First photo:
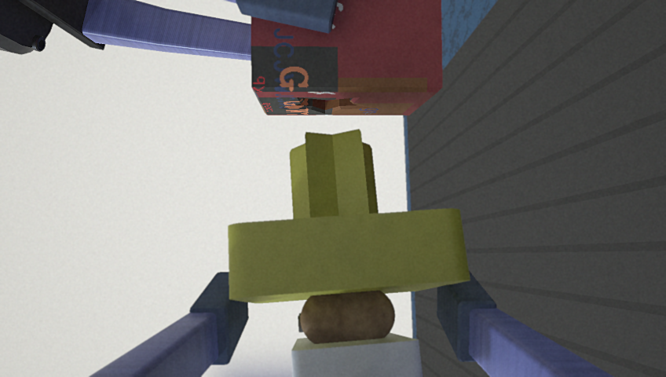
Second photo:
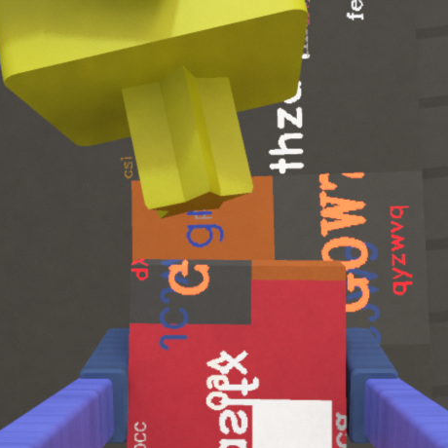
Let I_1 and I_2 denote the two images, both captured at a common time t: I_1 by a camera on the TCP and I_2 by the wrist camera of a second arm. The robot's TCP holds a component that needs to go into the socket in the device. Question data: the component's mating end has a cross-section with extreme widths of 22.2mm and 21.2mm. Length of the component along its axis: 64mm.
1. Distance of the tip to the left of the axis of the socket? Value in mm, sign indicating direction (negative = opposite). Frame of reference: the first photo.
-1.1
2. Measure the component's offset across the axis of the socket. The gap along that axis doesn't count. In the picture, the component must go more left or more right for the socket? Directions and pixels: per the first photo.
More left
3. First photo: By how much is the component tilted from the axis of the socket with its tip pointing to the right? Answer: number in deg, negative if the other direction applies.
-4
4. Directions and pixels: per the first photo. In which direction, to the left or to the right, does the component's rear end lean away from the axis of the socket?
right
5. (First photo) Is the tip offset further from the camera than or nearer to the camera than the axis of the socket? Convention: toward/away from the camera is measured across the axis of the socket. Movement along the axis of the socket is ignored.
nearer
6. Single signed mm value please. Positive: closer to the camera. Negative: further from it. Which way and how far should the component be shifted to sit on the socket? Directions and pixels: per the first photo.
-9.1
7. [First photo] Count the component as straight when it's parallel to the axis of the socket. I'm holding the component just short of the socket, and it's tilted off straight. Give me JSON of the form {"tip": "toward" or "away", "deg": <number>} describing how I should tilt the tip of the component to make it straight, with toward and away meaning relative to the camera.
{"tip": "toward", "deg": 13}
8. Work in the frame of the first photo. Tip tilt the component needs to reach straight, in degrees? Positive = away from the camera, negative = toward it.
-13°
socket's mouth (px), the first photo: (326,105)
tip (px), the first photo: (331,142)
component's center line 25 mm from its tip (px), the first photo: (338,237)
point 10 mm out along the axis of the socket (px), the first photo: (327,141)
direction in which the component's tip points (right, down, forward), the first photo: [-0.08, -0.97, 0.24]
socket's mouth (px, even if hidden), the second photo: (242,261)
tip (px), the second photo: (198,204)
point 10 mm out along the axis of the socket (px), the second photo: (243,211)
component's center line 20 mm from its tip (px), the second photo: (178,111)
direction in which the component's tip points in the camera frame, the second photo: [0.22, 0.97, -0.12]
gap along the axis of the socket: 11.4 mm
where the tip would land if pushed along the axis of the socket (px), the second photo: (197,260)
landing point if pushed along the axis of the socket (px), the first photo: (330,98)
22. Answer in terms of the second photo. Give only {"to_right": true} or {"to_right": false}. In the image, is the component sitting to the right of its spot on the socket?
{"to_right": false}
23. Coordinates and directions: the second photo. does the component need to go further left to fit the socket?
no
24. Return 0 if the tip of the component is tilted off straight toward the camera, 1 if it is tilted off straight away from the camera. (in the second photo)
0
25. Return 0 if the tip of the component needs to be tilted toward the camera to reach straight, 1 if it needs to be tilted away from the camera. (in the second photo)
1
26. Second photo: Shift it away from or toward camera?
Toward
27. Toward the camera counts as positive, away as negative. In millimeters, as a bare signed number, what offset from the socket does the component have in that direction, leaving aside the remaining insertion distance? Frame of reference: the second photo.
-1.3
